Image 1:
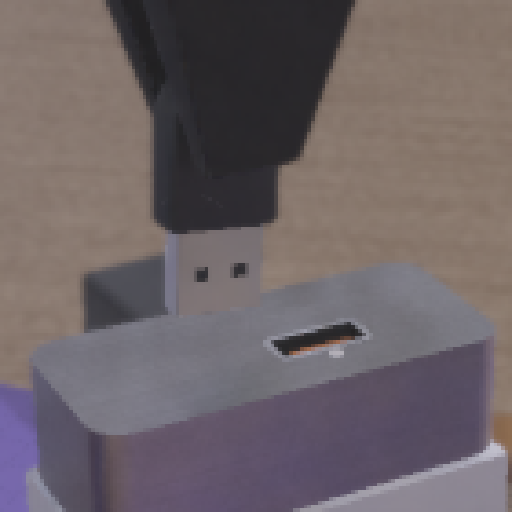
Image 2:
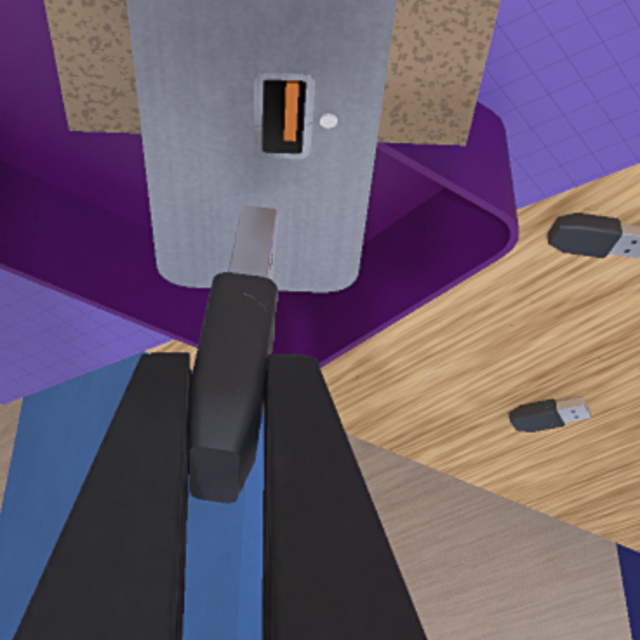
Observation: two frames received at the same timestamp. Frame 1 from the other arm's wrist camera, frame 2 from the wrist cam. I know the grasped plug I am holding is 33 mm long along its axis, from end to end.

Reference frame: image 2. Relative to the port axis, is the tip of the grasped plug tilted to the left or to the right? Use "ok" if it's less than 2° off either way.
Right

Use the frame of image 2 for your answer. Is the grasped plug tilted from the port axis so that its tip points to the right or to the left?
Right

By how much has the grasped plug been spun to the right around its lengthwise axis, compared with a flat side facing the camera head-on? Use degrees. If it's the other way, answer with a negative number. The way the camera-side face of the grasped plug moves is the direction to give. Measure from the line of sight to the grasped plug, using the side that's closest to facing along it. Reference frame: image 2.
-4.7

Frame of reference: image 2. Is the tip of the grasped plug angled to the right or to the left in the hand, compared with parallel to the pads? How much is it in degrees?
7.9° right

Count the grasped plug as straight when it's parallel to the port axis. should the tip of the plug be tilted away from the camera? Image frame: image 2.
no

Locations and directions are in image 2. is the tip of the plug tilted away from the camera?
yes

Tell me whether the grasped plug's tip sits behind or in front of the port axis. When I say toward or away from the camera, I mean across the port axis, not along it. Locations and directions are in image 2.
Behind

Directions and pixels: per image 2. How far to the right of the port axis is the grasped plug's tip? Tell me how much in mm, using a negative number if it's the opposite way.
-2

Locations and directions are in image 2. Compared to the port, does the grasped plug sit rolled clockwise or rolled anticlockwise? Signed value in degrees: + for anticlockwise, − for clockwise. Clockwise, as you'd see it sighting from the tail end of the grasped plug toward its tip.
-1.5
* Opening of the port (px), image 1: (318, 339)
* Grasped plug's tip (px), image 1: (213, 307)
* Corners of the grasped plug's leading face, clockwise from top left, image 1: (164, 308), (248, 297), (262, 307), (177, 318)
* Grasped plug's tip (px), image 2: (258, 239)
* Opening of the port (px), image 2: (283, 117)
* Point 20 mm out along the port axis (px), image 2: (278, 256)
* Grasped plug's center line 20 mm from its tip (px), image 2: (233, 371)
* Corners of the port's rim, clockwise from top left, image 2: (262, 78), (307, 80), (302, 154), (261, 152)
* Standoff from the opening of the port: 7 mm
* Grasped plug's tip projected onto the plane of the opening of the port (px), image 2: (260, 193)
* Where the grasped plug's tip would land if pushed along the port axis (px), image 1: (215, 355)

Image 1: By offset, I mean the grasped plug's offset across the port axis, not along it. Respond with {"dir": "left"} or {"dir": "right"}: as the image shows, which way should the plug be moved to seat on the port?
{"dir": "right"}
